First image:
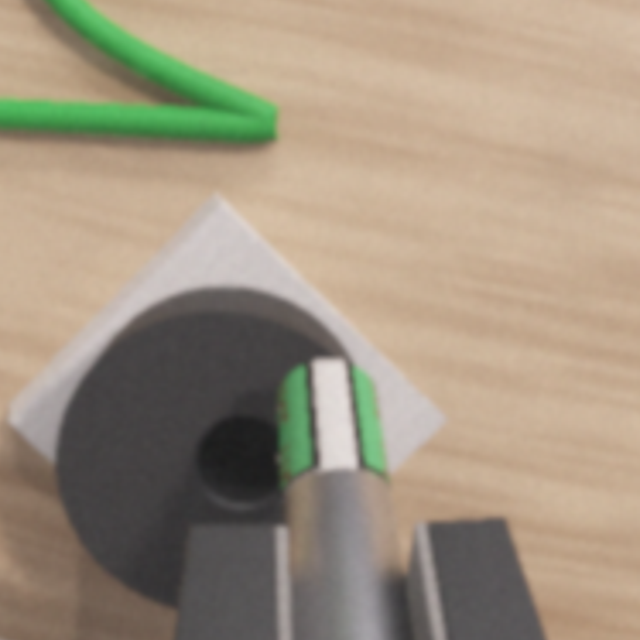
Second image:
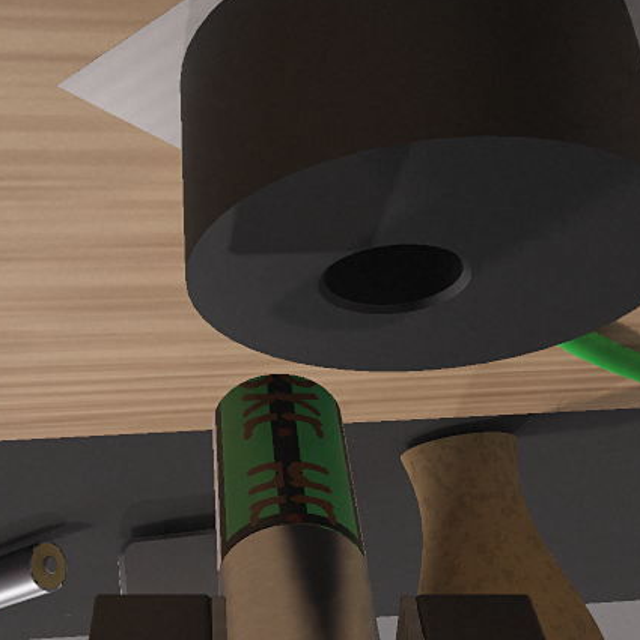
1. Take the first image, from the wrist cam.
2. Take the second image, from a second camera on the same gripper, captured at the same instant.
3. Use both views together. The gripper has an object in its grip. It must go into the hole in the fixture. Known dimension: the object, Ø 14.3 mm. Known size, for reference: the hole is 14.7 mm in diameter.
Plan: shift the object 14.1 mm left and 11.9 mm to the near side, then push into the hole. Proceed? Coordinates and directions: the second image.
Not yet. That move goes the wrong way. Tilt the object's rear end 3 degrees left and 27 degrees to the far side, pivoting on its leading end. Shift the object 14.1 mm right and 11.9 mm to the near side. Then guide it straight in.
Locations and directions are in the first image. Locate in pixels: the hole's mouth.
(243, 462)
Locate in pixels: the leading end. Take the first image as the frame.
(327, 396)
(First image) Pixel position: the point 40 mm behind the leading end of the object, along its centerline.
(348, 625)
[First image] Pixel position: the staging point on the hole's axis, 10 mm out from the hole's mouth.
(241, 485)
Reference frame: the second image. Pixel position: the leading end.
(276, 421)
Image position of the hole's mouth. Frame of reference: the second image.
(394, 280)
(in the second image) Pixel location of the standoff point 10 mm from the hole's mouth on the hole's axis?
(406, 369)
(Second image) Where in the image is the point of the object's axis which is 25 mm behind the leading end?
(296, 613)
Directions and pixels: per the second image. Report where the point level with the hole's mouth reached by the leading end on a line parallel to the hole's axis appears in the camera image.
(270, 337)
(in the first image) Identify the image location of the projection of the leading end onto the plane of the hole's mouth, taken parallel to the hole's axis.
(323, 378)
